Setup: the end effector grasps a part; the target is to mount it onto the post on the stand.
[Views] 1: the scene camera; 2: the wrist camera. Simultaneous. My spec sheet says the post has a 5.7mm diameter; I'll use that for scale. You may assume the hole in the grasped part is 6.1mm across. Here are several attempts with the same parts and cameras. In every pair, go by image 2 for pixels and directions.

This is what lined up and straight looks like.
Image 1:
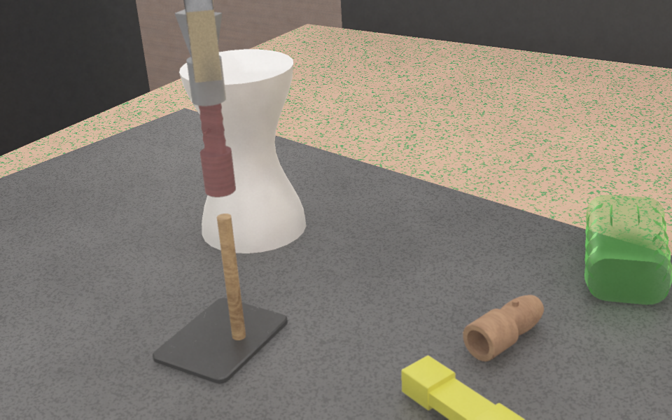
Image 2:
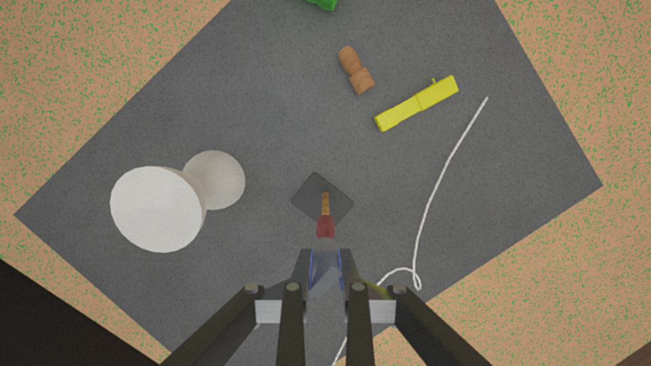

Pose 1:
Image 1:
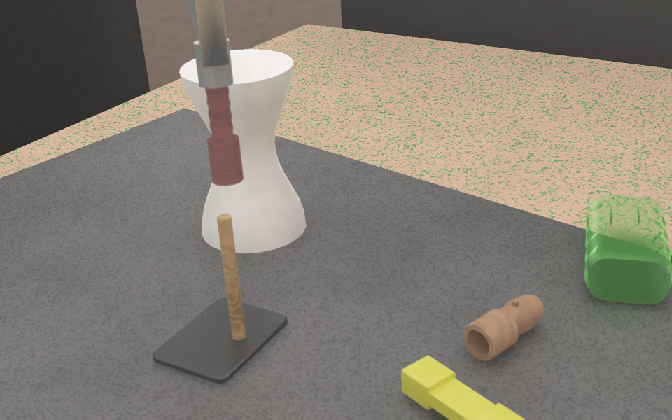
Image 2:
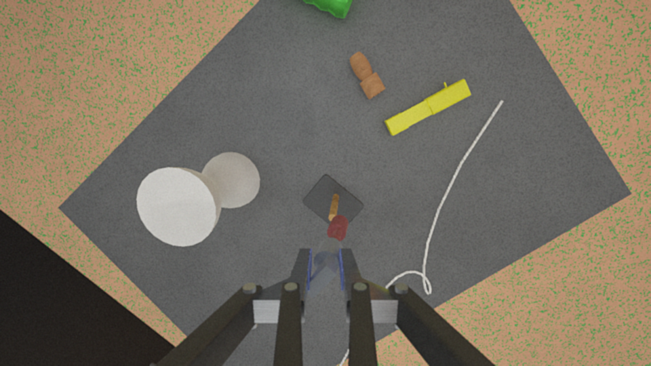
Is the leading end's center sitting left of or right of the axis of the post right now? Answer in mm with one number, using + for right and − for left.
5.6
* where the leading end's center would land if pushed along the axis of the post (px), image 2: [340, 213]

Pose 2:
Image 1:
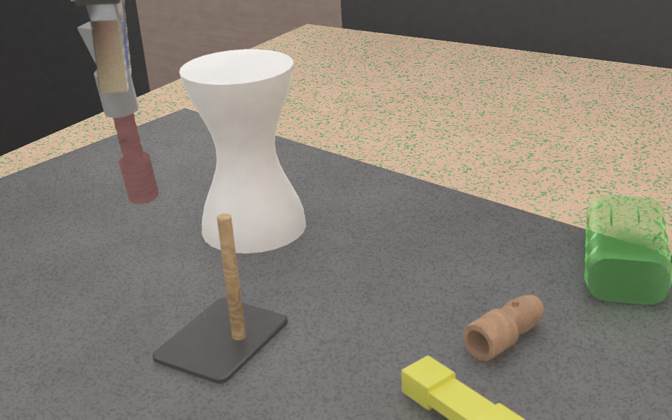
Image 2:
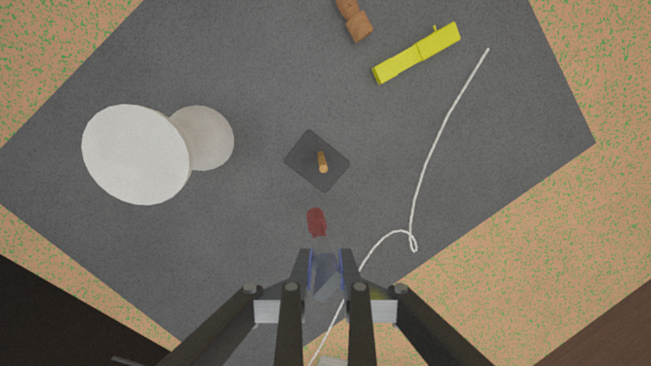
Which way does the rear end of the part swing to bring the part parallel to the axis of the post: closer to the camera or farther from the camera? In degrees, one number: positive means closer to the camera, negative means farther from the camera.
4
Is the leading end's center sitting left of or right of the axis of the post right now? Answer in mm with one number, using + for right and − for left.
-9.2
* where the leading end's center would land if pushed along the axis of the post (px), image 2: [314, 209]
